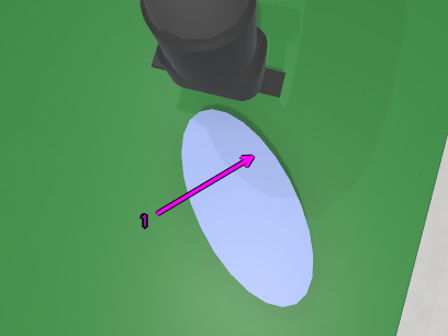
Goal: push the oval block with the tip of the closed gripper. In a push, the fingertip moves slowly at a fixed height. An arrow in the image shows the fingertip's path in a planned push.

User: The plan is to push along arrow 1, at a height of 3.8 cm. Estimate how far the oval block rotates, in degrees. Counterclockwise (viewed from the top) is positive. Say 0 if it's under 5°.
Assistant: -41
